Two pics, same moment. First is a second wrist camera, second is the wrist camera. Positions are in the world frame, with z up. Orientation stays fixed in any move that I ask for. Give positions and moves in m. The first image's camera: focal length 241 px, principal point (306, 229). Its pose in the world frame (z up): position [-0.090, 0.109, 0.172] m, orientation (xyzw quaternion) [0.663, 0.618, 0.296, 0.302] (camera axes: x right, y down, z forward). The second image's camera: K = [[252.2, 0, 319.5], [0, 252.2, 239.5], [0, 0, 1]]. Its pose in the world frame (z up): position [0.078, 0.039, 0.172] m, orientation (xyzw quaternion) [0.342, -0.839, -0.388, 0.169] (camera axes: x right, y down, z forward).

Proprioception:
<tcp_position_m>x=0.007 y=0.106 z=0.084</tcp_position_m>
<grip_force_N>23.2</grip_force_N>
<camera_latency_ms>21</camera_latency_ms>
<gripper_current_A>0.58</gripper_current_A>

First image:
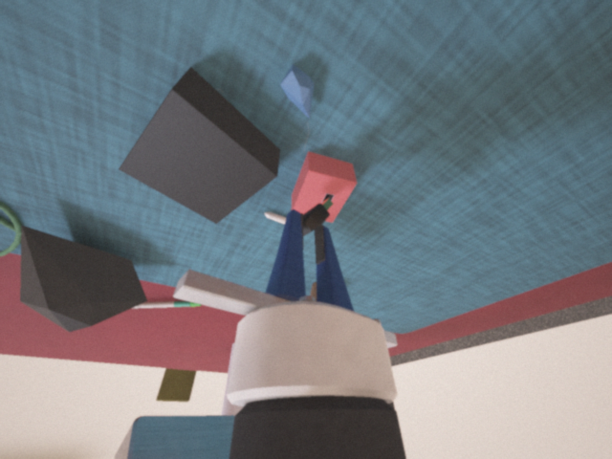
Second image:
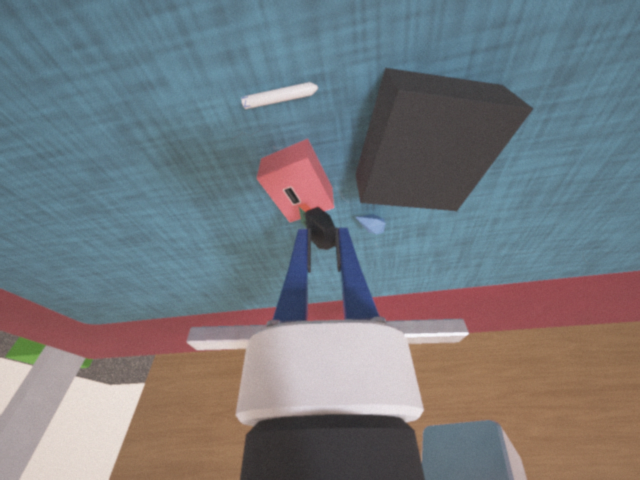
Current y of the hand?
0.106 m
